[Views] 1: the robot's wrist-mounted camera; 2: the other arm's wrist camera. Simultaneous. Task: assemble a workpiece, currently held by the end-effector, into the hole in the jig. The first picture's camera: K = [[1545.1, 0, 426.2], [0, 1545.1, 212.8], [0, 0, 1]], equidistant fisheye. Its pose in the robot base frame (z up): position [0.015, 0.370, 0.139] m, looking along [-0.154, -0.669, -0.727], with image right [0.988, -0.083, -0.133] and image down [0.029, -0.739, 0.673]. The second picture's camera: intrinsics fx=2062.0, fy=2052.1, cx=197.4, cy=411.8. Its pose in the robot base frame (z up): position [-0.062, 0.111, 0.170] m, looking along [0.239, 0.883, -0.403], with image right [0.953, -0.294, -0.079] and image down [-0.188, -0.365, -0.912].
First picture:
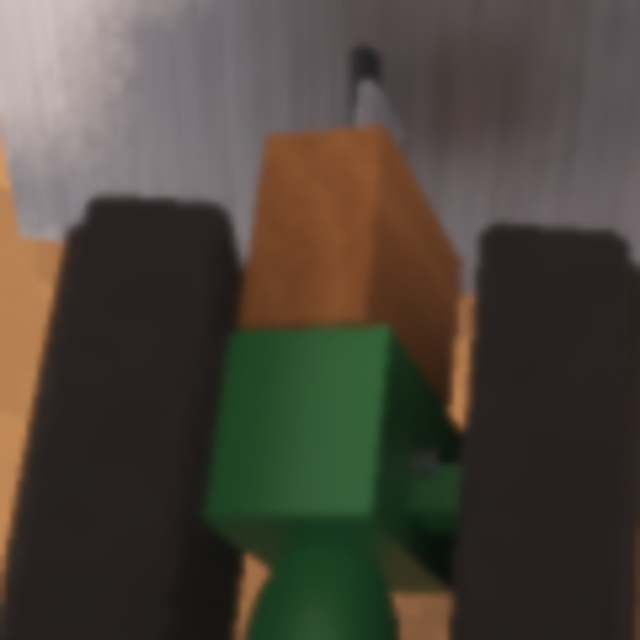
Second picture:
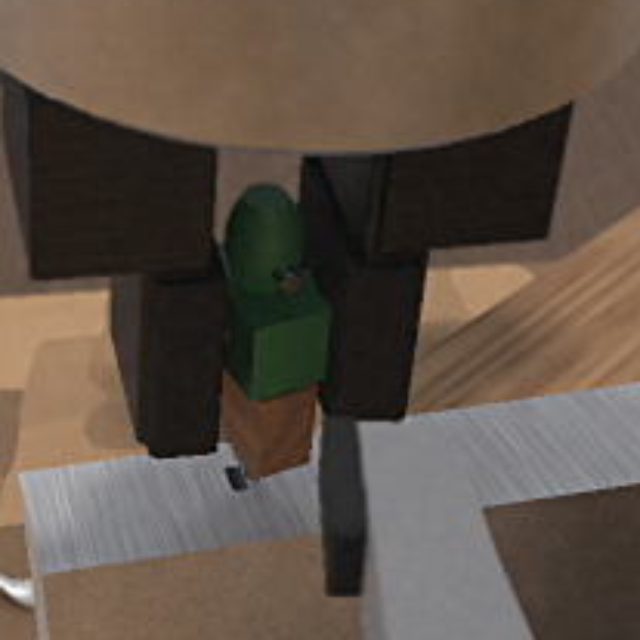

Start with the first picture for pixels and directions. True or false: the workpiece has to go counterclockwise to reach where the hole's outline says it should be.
False.
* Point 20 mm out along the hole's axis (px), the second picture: (223, 315)
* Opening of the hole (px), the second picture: (236, 478)
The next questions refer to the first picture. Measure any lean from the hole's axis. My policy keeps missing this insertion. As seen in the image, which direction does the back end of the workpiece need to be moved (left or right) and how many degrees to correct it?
Left, 7 degrees
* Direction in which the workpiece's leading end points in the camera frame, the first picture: [0.08, -0.88, 0.47]
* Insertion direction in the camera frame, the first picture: [0.13, -0.67, 0.73]
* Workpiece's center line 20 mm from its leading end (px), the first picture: (345, 424)
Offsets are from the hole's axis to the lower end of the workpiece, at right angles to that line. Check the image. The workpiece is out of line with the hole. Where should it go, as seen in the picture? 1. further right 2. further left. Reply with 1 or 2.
2
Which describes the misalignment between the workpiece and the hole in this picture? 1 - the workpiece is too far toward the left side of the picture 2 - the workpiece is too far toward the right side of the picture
2
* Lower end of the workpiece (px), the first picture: (380, 106)
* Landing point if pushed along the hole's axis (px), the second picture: (246, 476)
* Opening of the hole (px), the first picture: (364, 92)
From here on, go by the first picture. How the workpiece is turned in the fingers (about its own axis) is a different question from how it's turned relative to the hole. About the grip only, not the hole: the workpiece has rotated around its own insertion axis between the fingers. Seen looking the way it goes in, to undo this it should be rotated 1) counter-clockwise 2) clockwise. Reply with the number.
2
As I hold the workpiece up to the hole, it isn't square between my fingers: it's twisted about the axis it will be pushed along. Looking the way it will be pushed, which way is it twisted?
Counterclockwise
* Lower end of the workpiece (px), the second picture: (245, 468)
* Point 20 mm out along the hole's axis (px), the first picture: (300, 337)
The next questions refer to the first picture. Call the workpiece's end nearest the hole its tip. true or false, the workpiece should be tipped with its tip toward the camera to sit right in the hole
false
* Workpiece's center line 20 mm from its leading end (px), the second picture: (256, 333)
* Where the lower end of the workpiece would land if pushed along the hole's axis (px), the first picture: (383, 95)
